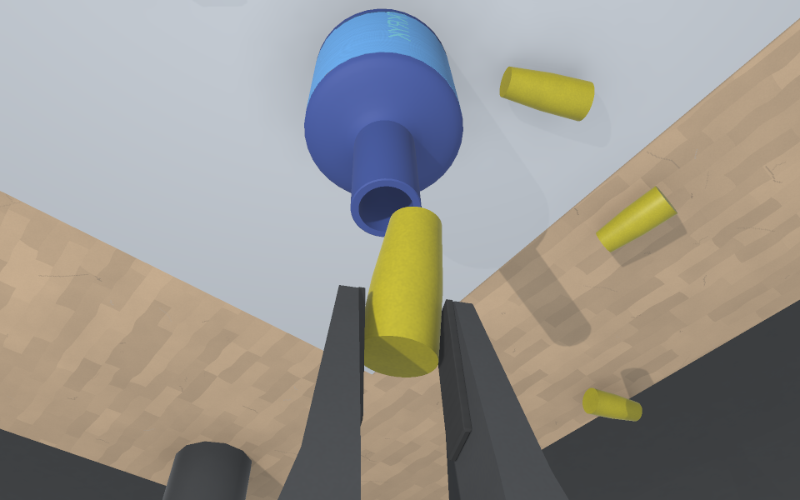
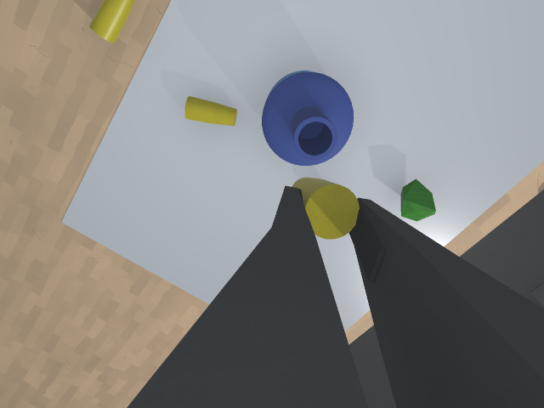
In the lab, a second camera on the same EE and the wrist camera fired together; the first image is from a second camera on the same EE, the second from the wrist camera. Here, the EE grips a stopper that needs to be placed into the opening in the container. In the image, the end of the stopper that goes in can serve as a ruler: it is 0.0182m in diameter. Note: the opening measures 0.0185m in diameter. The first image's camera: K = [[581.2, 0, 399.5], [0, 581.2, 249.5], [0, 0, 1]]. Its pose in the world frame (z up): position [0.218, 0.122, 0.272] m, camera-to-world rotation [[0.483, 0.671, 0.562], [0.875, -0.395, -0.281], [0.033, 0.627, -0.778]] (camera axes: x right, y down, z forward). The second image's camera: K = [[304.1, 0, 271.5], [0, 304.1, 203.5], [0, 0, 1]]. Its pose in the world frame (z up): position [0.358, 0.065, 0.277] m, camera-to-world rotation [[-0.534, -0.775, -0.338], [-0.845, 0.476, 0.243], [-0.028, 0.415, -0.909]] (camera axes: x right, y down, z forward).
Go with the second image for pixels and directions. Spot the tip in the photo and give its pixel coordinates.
[305, 192]
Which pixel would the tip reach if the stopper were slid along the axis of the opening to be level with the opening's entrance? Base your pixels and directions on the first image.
[410, 163]
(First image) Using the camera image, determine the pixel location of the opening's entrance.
[386, 209]
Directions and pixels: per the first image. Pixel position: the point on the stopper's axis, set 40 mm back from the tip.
[397, 354]
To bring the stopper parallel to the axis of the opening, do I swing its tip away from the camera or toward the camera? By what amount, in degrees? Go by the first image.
away, 11.9 deg
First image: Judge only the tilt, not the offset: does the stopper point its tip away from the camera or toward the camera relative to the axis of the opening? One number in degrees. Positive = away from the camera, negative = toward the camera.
-11.9
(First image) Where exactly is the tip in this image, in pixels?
[415, 224]
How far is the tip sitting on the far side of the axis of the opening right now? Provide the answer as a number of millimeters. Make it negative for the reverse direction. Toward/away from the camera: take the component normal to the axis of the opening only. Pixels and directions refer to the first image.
-17.3
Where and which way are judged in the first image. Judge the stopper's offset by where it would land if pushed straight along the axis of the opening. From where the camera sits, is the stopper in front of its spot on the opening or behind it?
in front
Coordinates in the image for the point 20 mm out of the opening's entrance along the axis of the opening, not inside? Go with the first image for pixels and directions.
[387, 246]
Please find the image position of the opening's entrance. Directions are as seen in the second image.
[315, 138]
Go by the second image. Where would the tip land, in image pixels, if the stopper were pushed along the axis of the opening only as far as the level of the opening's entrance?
[301, 170]
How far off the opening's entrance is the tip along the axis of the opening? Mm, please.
32.8 mm
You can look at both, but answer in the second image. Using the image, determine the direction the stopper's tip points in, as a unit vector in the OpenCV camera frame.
[-0.12, -0.20, 0.97]
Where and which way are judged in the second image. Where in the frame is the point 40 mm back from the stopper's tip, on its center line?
[331, 211]
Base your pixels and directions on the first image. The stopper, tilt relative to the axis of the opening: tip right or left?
right
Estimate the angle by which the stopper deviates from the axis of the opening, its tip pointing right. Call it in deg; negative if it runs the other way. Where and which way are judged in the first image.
+9.5
